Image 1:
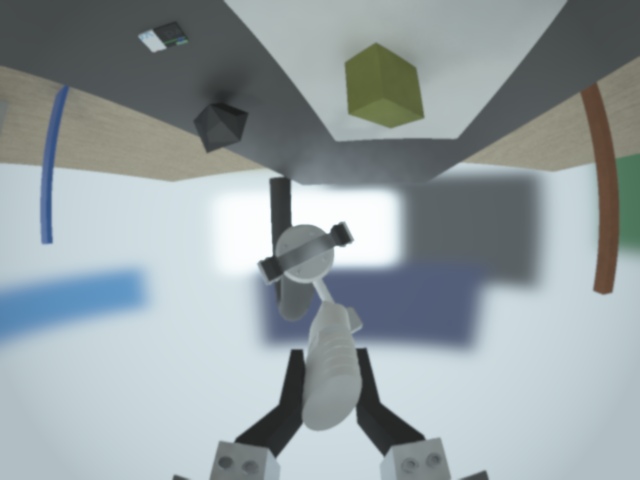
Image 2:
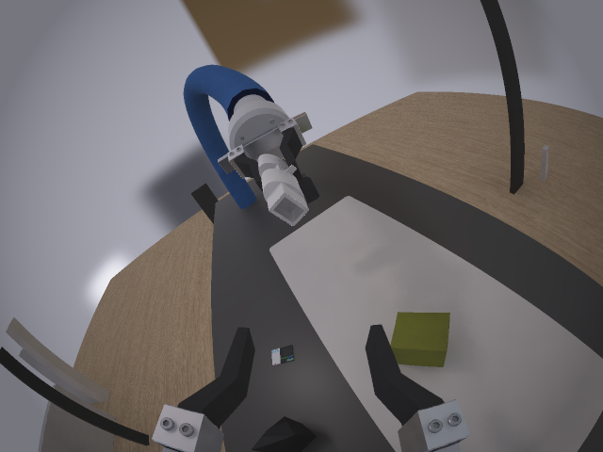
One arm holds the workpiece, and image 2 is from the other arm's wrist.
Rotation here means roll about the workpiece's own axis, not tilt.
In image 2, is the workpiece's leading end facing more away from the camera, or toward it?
toward

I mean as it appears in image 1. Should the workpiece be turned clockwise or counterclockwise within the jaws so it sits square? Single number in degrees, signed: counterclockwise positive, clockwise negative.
23

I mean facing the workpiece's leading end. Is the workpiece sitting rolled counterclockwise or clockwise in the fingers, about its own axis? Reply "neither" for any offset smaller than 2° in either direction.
counterclockwise

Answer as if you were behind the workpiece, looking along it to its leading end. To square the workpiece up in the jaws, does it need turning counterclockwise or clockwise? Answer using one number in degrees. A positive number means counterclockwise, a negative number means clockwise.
23
